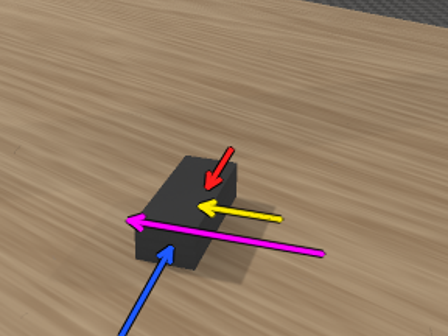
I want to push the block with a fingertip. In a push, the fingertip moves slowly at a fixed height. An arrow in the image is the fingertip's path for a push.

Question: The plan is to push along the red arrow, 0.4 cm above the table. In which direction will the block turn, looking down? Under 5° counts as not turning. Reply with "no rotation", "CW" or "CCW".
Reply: no rotation
